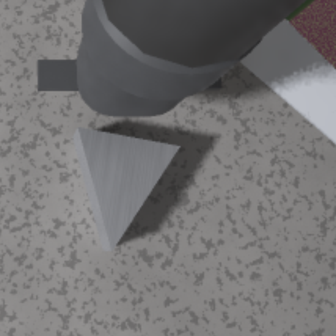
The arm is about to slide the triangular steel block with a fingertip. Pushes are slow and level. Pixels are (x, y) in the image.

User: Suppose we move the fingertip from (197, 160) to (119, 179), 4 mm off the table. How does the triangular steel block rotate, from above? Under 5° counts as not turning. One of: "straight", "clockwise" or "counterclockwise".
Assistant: counterclockwise
